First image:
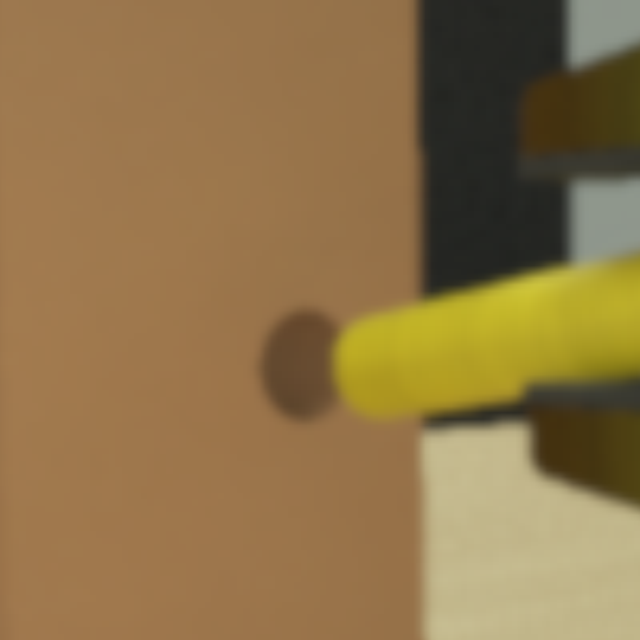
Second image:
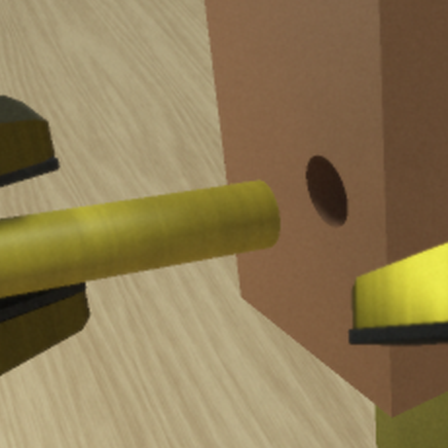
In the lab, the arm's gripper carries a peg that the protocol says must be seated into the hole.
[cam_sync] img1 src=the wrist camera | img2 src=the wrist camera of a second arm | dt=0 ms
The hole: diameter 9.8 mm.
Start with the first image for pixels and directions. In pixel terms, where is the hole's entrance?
(306, 365)
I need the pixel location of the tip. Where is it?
(377, 368)
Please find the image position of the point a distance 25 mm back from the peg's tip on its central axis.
(581, 326)
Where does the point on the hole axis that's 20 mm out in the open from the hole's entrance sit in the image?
(460, 371)
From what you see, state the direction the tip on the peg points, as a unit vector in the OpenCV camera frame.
[-0.67, 0.14, 0.72]
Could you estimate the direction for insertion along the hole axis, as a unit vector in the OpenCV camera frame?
[-0.72, 0.00, 0.69]
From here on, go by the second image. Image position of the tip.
(263, 214)
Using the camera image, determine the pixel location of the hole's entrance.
(326, 191)
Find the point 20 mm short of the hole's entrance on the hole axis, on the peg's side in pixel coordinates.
(193, 239)
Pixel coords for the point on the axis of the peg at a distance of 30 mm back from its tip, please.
(33, 252)
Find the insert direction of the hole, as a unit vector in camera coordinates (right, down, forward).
[0.80, -0.39, 0.46]
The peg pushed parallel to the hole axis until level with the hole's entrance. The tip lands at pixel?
(326, 192)
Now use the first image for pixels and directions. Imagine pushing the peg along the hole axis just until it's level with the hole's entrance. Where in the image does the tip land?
(306, 365)
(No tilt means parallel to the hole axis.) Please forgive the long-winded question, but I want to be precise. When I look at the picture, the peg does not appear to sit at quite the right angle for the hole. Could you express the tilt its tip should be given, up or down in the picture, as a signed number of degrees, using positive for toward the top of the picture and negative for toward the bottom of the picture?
+8.3°
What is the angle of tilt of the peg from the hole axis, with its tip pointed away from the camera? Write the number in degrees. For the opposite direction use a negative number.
3.4
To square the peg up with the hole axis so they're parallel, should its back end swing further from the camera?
Yes
